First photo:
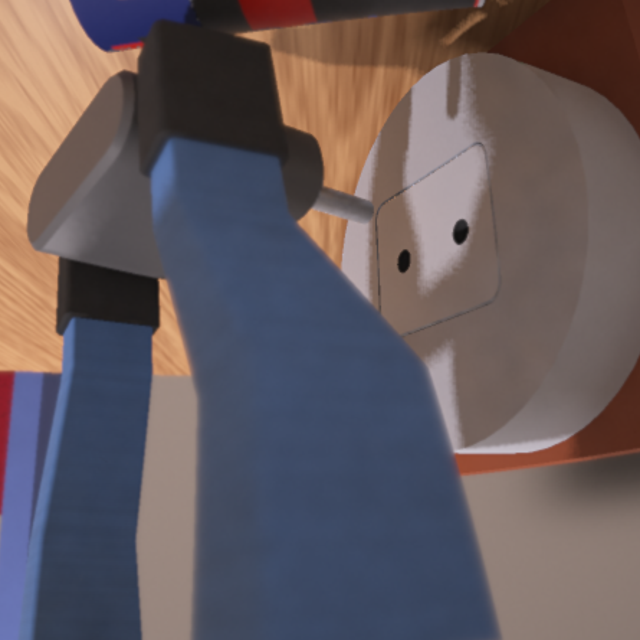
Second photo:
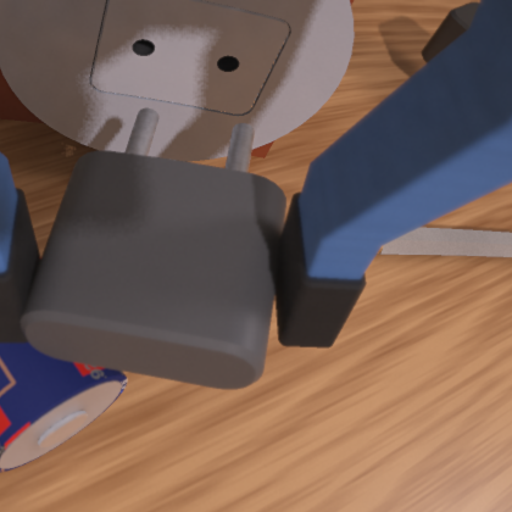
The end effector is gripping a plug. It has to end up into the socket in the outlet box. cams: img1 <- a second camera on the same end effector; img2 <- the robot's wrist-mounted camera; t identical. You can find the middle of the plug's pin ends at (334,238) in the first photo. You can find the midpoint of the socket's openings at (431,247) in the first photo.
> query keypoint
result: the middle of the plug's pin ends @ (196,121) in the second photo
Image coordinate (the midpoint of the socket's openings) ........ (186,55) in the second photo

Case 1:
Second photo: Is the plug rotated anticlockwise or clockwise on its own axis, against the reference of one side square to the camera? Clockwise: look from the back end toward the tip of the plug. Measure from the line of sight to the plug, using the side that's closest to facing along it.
anticlockwise

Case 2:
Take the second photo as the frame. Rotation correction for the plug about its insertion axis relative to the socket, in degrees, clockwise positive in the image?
+12.2

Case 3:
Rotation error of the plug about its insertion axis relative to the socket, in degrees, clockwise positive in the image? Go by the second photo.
-12.2

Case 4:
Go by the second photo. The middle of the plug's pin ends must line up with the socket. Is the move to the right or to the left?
left

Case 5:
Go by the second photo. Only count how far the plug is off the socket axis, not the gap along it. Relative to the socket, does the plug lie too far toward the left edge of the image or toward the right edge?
It lies too far toward the right edge.

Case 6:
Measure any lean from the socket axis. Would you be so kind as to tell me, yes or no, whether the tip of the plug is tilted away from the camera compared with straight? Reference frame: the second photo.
Yes

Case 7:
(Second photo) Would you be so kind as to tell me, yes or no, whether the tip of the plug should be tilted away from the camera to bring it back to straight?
No

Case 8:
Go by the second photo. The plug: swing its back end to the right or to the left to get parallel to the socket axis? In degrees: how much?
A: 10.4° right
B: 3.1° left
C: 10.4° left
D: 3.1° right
A

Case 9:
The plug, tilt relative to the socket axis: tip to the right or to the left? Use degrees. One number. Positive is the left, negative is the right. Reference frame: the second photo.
-10.4

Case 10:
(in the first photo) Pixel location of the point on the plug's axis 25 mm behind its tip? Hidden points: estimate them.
(223,207)

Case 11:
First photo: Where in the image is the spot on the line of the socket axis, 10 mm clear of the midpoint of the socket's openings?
(390,239)

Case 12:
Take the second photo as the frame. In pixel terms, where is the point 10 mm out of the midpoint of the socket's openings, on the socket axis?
(187,84)

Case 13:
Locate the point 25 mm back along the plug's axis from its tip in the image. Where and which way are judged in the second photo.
(172,214)

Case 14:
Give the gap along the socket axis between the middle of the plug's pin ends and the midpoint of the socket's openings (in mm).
22 mm

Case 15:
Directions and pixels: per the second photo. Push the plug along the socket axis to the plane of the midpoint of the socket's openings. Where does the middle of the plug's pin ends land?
(194,53)

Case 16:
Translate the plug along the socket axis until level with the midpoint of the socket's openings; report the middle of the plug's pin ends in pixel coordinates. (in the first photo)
(427,254)

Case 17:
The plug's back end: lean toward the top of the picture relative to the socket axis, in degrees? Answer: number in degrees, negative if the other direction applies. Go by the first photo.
+4.7

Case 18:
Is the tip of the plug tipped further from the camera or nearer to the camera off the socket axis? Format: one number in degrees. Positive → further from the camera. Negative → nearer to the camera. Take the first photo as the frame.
+9.7

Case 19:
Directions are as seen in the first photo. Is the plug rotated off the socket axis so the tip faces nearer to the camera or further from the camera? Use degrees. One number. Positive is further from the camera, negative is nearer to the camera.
+9.7
